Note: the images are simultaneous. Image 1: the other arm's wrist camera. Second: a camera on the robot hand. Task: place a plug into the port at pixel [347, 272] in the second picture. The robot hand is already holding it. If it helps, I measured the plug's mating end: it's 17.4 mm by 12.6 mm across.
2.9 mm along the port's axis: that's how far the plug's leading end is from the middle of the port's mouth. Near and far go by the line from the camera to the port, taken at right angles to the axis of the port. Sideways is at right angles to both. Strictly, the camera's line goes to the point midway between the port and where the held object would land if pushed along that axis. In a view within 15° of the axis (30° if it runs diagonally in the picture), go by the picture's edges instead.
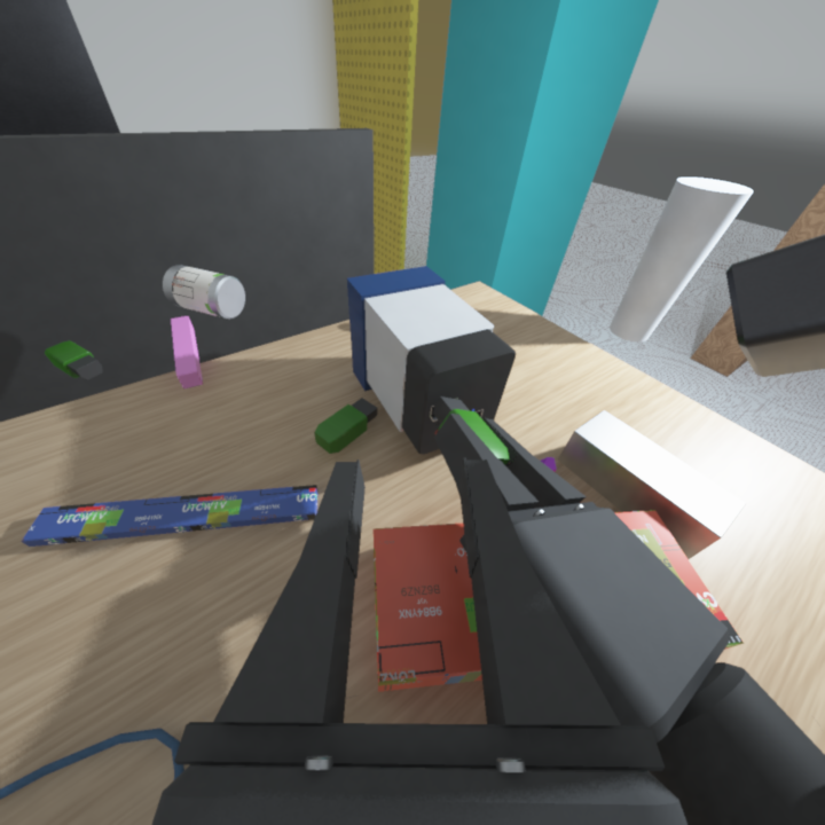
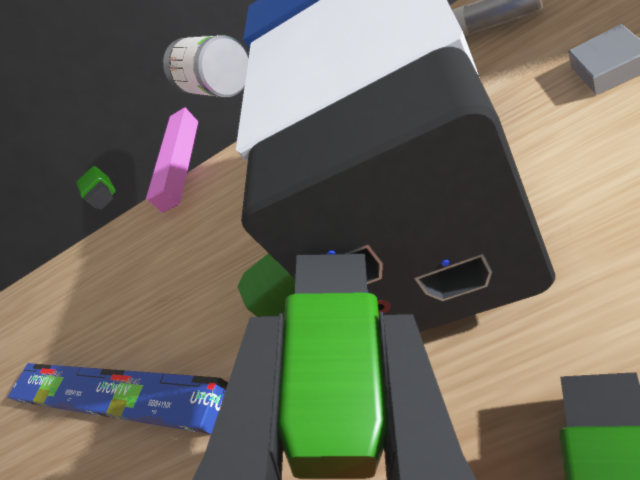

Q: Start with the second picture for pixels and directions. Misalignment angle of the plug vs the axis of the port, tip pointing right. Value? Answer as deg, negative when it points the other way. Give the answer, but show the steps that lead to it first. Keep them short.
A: Tip at [331, 269]
50 mm back along its center line: [333, 467]
If it were straight, that would be at [342, 467]
The difference has a component of 9.3 px left
At about 5.1 px/mm, that's 9.3 / 5.1 = 1.8 mm
Its tail end leans asin(1.8 / 50) = 2° that way, so its tip points right
=> +2
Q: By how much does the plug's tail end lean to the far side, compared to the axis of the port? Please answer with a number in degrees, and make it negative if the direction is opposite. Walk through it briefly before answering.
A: If it were straight, the plug would be seen about 51° from end-on
It's seen about 51° from end-on
Its tail end leans 51 - 51 = 0°
=> 0
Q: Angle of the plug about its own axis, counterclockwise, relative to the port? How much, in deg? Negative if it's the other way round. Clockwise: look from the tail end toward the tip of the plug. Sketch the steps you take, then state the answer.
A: Across its tip, its midline runs from [298, 270] to [363, 268]
Matched to the port, that would run from [303, 279] to [360, 259]
So it's rolled about 28° clockwise
=> -28
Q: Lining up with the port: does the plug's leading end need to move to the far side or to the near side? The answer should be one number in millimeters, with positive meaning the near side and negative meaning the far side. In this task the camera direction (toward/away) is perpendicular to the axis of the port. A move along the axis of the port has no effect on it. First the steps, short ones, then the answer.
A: The second picture: tip at [331, 269], port at [347, 272]
The first picture: tip at [445, 406], port at [443, 410]
Let g be the gap along the axis, d the offset away from the second picture's camera, and s the offset to the right in the second picture
s ≈ -4.5 mm
In the second picture it looks -1.2 mm out along the axis: 0.78 g + 0.62 d + 0.01 s = -1.2
In the first picture it looks 2.4 mm across the axis (right is positive): -0.85 d + 0.52 s = 2.4
Solving: g = 3.0 mm, d = -5.6 mm
=> -5.6
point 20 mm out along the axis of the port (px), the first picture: [460, 432]
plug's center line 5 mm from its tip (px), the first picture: [449, 411]
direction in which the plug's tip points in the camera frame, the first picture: [-0.42, -0.63, 0.65]
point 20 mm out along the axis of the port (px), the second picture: [353, 335]
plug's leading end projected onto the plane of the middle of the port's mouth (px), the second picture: [330, 261]
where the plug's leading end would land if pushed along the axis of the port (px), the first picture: [442, 403]
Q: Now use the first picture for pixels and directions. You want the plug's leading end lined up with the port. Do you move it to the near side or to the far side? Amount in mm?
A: far side, 6.7 mm
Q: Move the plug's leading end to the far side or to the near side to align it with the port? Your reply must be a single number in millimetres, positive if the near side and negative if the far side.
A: -6.7
